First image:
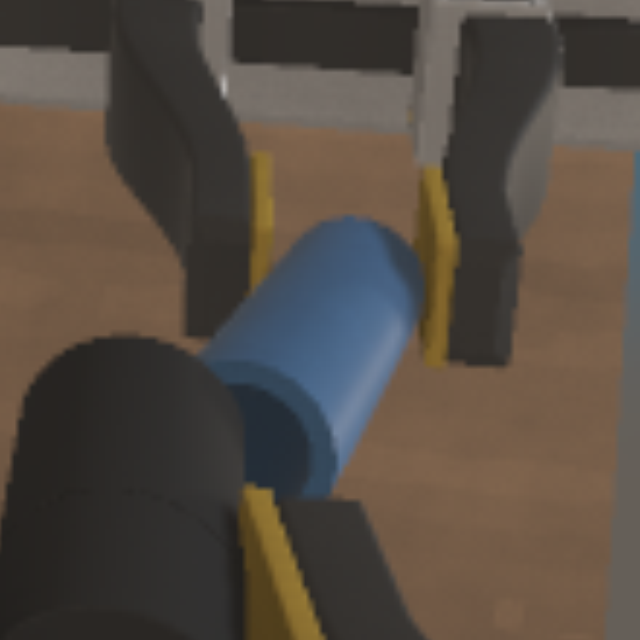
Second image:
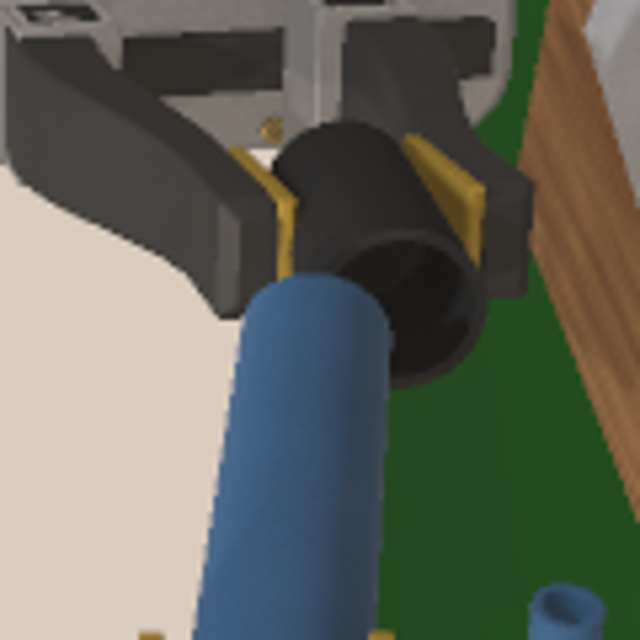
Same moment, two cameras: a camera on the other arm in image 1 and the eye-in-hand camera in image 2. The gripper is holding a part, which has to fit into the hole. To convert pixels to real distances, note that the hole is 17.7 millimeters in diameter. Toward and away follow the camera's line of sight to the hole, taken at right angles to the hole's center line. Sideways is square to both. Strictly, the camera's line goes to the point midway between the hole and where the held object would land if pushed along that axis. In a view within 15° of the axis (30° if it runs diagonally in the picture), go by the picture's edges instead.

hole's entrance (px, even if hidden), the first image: (130, 435)
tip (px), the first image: (241, 451)
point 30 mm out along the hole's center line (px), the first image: (142, 292)
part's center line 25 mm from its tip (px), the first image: (286, 385)
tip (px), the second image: (315, 334)
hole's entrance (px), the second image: (399, 309)
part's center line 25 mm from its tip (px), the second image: (301, 468)
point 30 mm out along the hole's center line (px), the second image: (454, 419)
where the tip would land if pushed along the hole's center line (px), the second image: (312, 325)
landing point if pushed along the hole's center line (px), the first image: (241, 466)

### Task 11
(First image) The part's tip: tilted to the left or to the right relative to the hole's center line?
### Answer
left

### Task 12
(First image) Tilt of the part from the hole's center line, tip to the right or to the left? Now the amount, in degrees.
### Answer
11° left

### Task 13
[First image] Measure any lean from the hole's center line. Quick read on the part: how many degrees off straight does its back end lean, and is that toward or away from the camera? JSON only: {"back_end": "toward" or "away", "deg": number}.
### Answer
{"back_end": "away", "deg": 13}

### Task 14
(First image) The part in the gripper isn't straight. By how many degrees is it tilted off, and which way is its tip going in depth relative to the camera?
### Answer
13°, tip toward the camera

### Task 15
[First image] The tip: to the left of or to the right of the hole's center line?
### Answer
right

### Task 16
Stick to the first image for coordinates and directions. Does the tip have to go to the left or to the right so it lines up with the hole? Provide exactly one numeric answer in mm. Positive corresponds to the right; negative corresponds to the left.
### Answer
-10.2

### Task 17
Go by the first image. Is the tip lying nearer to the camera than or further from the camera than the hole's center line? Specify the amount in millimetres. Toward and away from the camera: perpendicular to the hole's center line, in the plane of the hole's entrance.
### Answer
2.3 mm further

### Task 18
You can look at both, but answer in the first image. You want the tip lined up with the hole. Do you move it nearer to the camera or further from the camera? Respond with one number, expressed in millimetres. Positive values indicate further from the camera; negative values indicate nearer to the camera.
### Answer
-2.3
